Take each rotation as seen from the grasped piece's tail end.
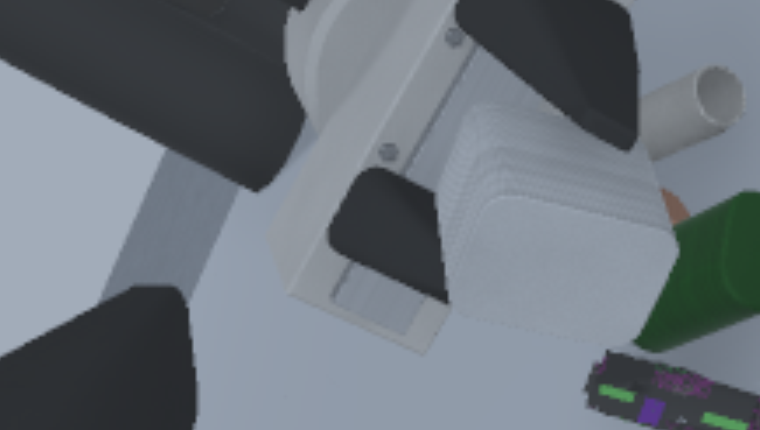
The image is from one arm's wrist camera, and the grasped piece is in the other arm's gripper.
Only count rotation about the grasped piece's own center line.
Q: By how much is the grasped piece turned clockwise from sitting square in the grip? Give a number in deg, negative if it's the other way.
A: 14
